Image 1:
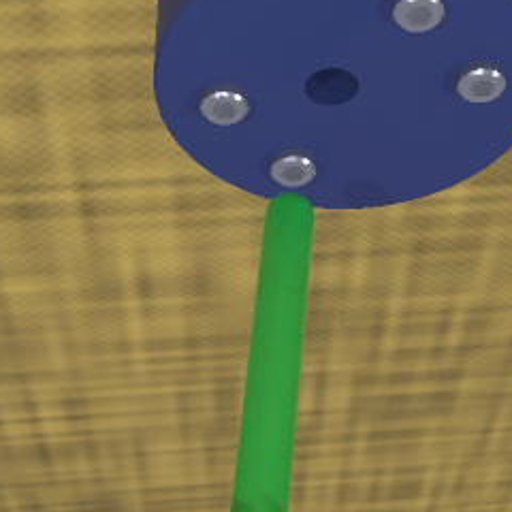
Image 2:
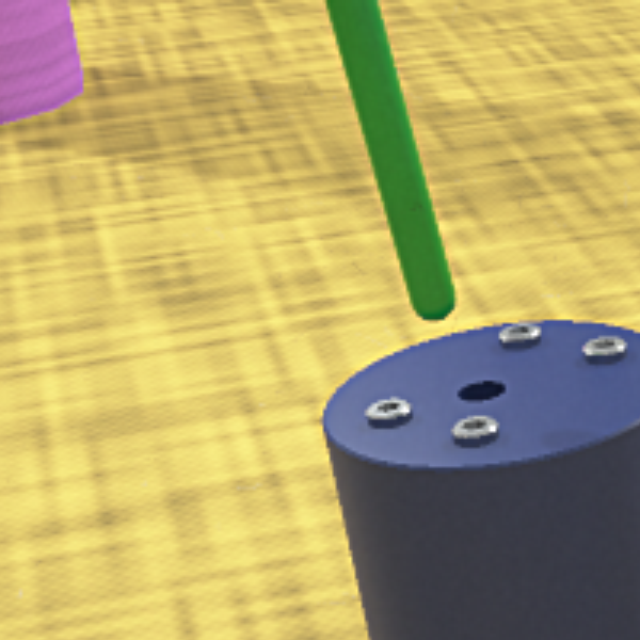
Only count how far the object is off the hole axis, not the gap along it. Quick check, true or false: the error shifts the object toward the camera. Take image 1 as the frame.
False
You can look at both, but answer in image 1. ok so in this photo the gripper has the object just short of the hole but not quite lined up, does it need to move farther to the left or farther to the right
farther to the right
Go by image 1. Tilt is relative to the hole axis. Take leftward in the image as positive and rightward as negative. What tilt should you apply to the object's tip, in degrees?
6°
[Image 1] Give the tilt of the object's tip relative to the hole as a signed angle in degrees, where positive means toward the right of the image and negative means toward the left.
+6°
